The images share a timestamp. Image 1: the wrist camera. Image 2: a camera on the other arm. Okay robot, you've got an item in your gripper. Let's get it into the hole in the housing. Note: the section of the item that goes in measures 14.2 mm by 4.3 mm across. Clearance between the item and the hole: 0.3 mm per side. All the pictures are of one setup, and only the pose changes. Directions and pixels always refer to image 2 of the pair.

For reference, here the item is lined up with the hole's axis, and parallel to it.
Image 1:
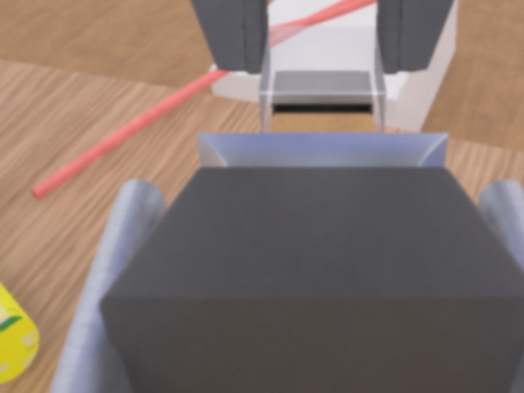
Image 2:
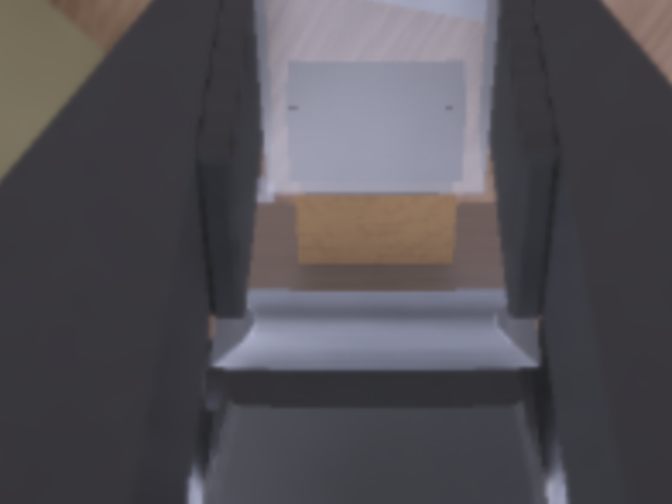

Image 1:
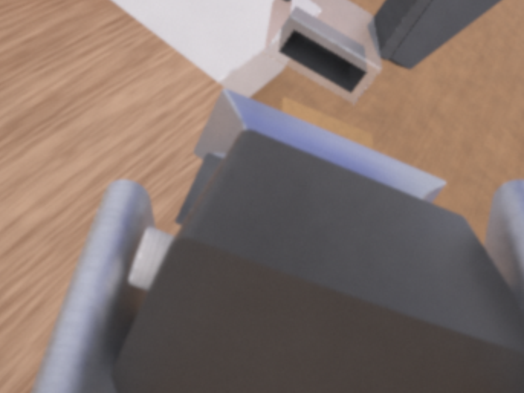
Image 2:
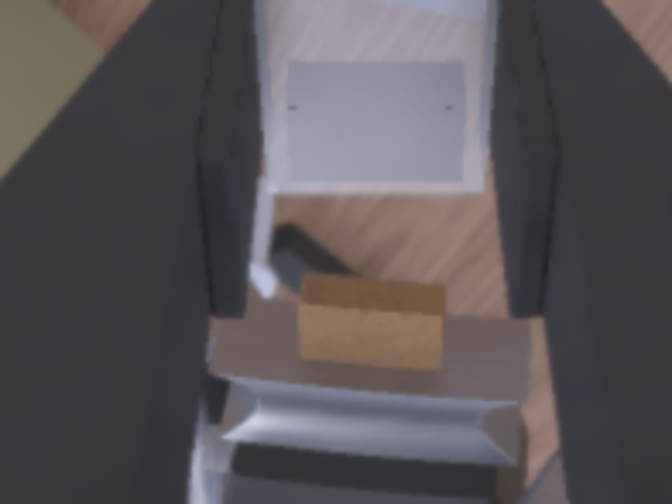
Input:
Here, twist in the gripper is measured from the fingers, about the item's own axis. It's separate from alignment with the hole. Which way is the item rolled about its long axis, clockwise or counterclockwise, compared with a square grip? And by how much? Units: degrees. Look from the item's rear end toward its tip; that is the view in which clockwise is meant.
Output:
26 degrees clockwise
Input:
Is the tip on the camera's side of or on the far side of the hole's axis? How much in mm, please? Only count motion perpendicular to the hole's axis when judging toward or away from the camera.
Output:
0.1 mm to the far side
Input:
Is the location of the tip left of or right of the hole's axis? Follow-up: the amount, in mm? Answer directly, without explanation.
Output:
0.3 mm left
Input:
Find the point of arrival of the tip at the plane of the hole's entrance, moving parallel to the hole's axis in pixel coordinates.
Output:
[372, 160]

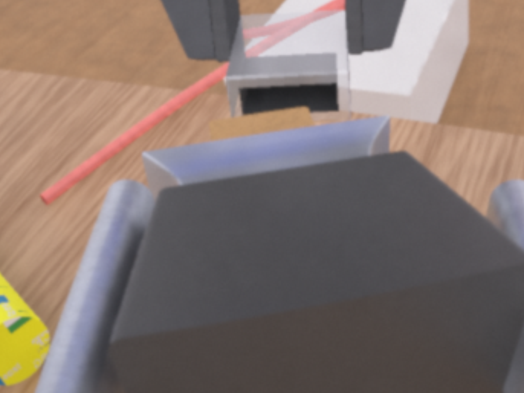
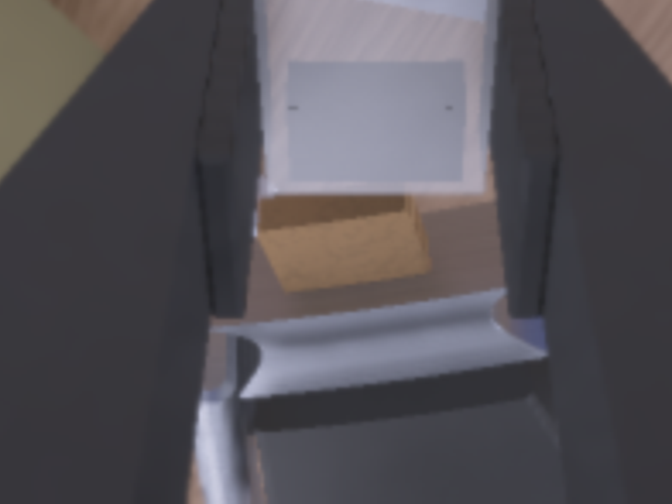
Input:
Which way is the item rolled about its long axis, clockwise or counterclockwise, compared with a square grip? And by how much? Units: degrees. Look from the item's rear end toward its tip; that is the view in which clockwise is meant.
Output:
2 degrees counterclockwise
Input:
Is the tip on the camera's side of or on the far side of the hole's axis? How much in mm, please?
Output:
0.4 mm to the far side
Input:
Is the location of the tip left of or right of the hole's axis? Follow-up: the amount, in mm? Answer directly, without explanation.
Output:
4.1 mm left
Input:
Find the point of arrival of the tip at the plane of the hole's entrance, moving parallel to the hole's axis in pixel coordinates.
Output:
[329, 158]

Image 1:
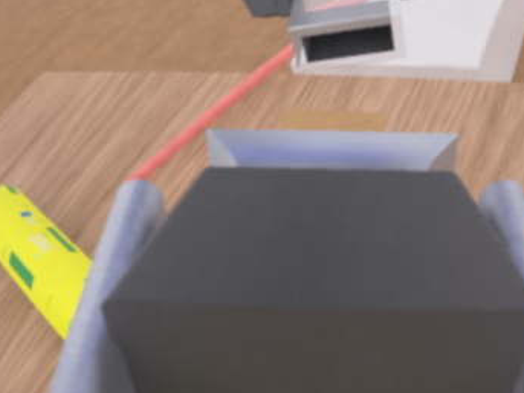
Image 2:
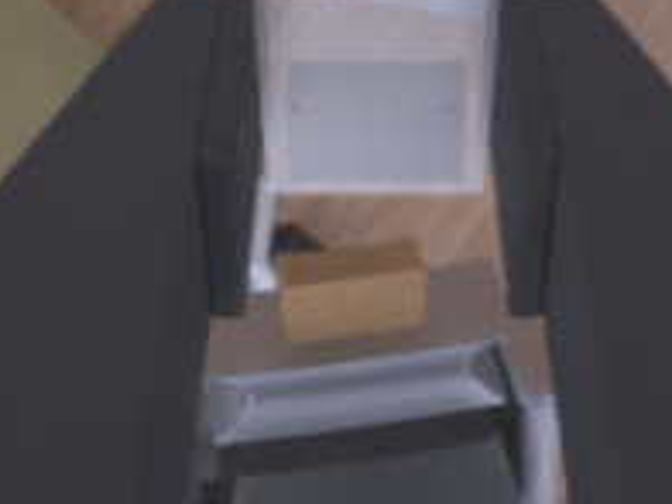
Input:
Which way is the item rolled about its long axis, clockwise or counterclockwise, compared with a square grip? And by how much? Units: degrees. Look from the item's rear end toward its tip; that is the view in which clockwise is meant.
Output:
0 degrees
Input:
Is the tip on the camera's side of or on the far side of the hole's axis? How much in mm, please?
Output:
2.9 mm to the far side
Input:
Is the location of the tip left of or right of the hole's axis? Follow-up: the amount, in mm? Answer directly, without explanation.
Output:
2.5 mm left
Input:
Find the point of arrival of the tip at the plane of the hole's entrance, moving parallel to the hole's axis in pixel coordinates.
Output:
[348, 138]
